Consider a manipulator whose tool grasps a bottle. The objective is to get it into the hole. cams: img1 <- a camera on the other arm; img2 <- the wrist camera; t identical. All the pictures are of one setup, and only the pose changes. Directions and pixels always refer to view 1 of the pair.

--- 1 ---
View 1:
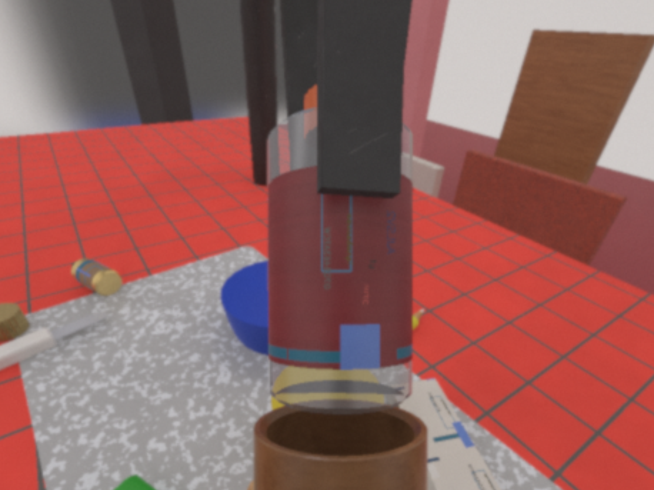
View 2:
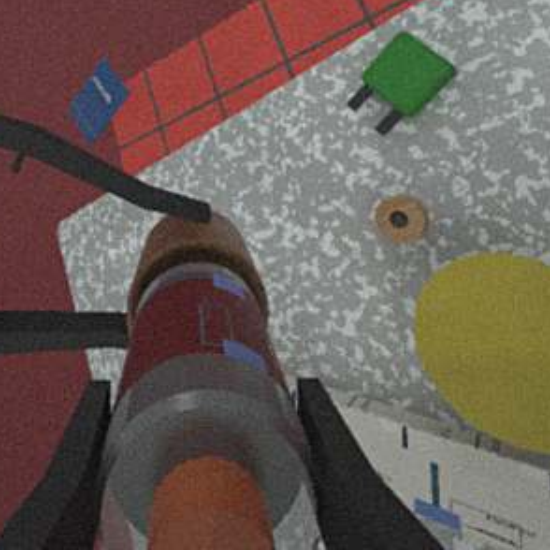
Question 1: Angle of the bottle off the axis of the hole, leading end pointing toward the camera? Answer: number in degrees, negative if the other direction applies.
0

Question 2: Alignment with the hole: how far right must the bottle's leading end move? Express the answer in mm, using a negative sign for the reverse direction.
0.0

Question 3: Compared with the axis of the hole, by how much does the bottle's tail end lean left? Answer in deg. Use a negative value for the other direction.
0
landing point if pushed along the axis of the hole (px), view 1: (339, 422)
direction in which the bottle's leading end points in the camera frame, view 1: [0.00, 1.00, 0.02]

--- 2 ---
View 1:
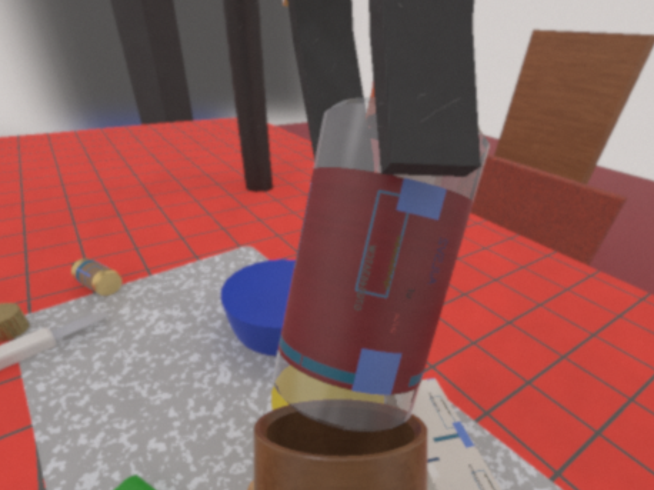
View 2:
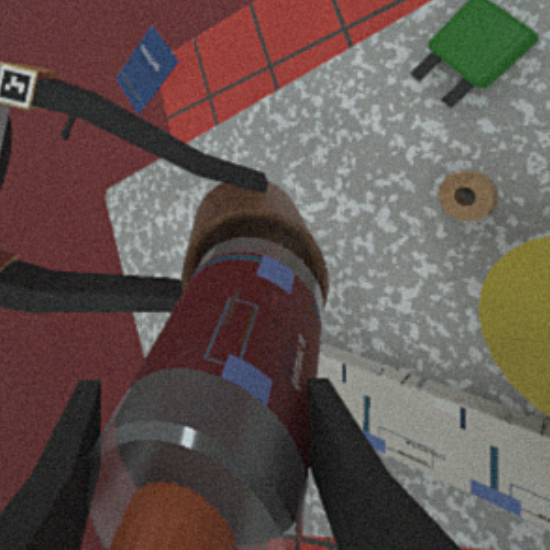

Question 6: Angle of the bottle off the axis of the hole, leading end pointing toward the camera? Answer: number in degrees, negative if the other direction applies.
-11

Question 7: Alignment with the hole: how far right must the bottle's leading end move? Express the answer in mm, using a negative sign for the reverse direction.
-0.4

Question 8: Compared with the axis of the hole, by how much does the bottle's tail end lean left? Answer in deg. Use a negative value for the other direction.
-12
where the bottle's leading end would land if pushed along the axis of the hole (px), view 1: (341, 421)
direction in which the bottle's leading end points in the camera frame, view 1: [-0.21, 0.95, 0.21]

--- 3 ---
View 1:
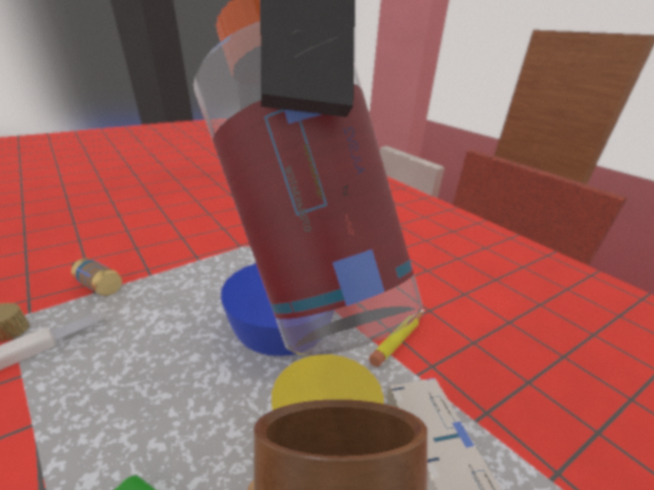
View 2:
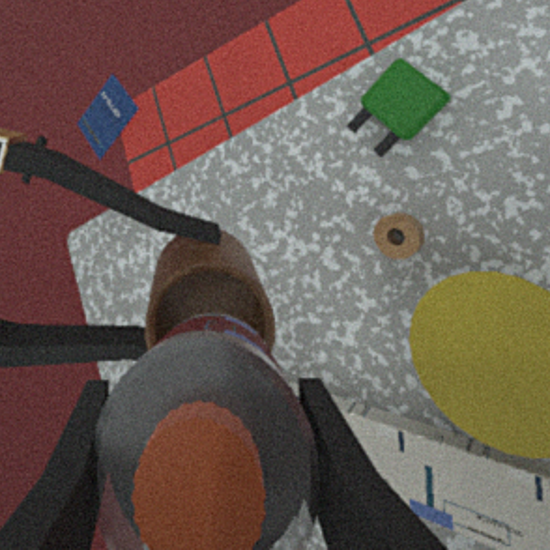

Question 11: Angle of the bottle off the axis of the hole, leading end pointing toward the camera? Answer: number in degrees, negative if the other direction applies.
-10

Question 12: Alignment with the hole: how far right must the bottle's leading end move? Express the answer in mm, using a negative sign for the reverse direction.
-4.6

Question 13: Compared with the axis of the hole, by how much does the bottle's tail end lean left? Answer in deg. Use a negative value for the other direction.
17
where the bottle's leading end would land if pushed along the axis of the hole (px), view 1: (354, 421)
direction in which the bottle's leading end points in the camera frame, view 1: [0.31, 0.94, 0.17]

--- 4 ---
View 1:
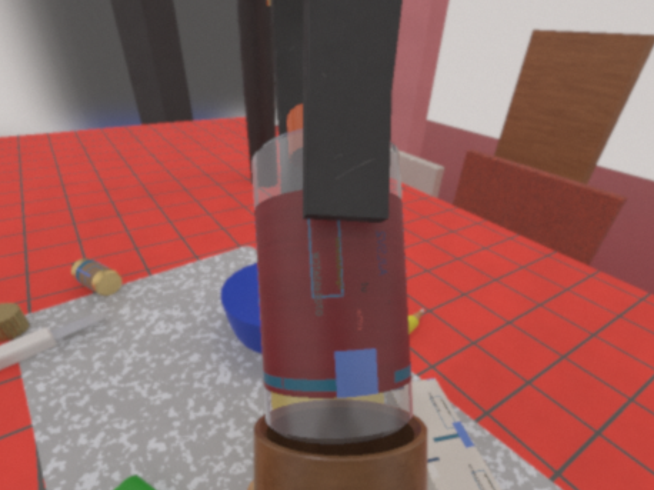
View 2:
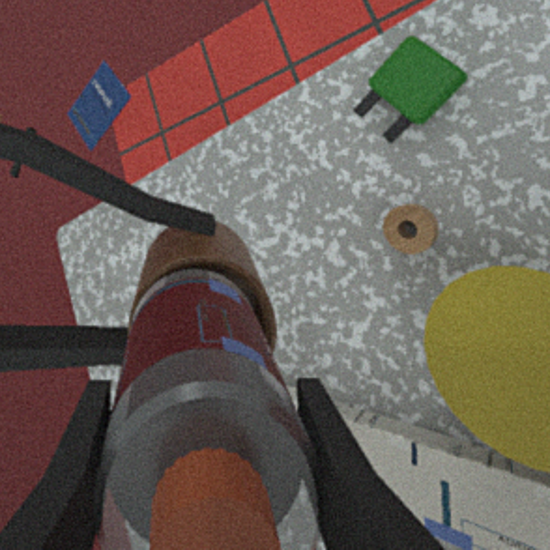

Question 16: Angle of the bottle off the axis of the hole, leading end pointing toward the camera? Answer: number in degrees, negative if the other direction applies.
1

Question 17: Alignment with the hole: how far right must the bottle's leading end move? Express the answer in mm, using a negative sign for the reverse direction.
0.1

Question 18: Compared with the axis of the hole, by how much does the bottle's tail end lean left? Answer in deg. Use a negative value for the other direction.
3
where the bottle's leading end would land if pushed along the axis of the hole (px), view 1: (339, 425)
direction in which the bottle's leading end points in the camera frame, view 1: [0.05, 1.00, 0.00]

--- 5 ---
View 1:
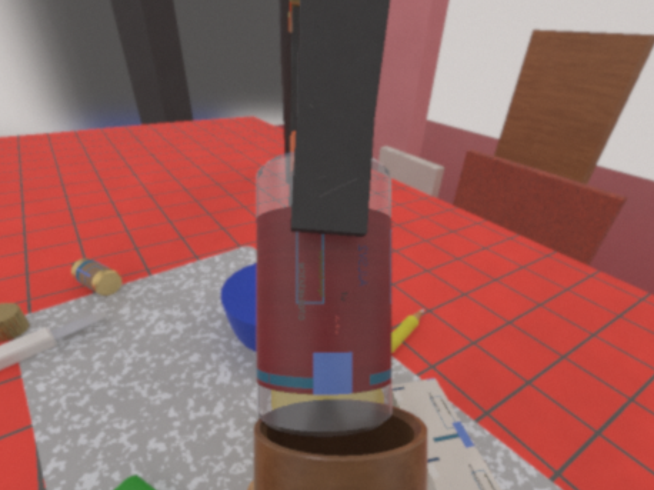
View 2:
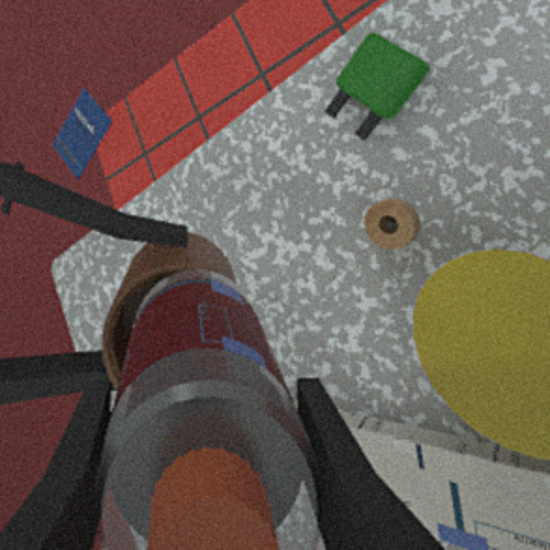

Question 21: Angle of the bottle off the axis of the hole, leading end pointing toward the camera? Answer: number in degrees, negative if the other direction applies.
1

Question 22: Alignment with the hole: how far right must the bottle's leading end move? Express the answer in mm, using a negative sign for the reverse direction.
5.0

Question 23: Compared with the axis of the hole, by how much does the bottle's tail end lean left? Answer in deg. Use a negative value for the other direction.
0
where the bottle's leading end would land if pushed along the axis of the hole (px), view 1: (324, 415)
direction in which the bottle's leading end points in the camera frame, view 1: [0.00, 1.00, 0.00]

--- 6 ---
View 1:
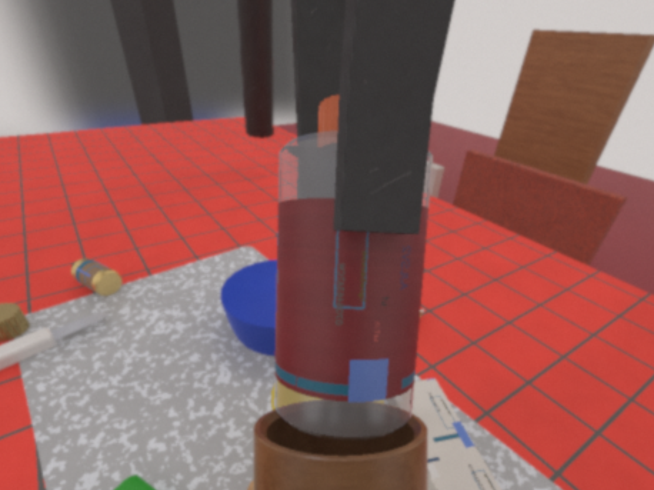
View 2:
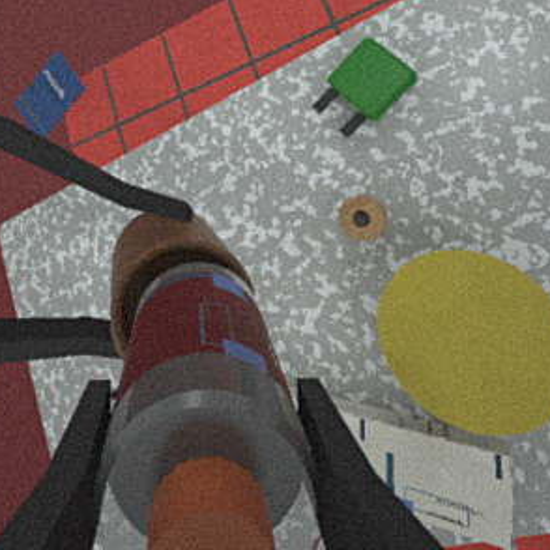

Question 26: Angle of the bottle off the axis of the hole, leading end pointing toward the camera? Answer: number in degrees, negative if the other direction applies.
-8

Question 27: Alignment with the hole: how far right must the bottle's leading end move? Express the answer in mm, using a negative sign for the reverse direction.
-0.8

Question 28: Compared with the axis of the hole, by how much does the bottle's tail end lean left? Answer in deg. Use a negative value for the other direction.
-3
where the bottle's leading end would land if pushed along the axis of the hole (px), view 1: (342, 417)
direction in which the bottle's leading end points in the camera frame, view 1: [-0.04, 0.99, 0.16]
